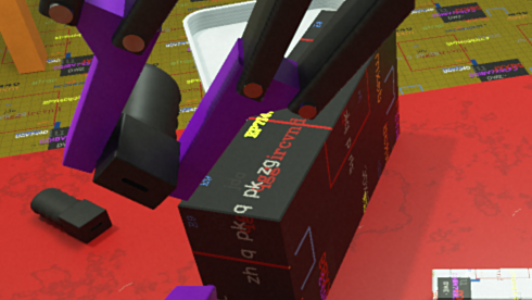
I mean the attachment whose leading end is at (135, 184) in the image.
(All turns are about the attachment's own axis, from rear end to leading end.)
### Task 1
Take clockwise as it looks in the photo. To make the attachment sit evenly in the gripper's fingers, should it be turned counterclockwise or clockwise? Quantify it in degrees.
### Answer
10.3 degrees counterclockwise
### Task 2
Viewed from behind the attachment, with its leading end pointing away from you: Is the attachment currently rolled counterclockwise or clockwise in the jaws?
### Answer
Counterclockwise
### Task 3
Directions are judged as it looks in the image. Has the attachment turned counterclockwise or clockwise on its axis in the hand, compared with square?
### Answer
Clockwise
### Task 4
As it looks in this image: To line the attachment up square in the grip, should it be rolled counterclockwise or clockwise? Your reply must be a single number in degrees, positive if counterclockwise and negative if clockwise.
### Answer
10.3
